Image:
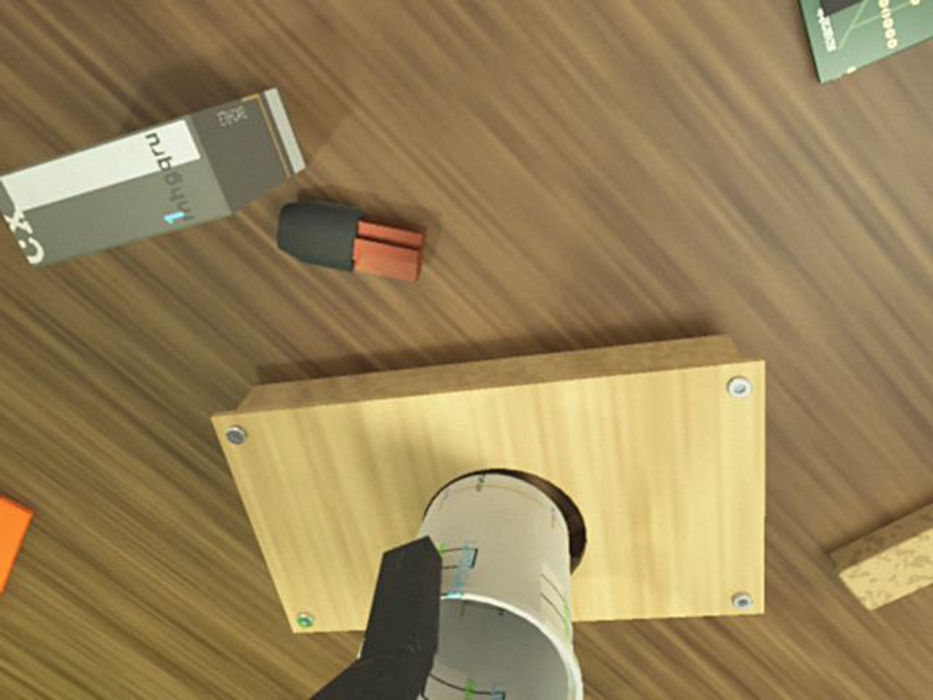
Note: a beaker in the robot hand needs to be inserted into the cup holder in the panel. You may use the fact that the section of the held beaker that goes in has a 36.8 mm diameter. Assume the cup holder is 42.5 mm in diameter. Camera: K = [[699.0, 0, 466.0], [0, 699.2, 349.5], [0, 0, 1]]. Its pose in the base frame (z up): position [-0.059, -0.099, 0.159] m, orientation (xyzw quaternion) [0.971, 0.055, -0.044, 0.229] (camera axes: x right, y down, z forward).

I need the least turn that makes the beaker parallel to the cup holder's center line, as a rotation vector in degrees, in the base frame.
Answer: [5, 3, 0]

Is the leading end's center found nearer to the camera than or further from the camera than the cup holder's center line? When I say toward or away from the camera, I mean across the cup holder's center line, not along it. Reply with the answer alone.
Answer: nearer

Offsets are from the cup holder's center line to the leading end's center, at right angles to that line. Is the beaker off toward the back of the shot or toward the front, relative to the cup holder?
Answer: Toward the front

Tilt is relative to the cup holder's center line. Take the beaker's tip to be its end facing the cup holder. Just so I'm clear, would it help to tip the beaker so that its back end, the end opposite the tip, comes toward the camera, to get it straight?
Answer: No

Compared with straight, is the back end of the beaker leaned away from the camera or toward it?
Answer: Toward the camera

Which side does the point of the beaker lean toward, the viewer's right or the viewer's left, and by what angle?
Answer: The viewer's right, 3°

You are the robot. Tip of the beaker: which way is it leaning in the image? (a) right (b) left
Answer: a

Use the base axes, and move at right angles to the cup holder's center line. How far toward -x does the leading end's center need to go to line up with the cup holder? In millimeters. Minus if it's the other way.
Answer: -2.1

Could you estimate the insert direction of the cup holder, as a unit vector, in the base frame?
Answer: [0.00, 0.00, -1.00]
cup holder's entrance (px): (503, 536)
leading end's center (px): (495, 537)
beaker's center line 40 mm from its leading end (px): (472, 657)
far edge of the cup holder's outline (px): (497, 596)
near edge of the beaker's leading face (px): (501, 475)
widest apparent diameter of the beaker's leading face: 145 px
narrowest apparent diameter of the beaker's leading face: 119 px
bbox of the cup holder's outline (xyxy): [422, 468, 587, 597]
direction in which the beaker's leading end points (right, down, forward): [0.15, -0.36, 0.92]
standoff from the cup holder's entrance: 2.3 mm
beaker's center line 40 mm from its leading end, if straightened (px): (480, 671)
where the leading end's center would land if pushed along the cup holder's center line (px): (496, 531)
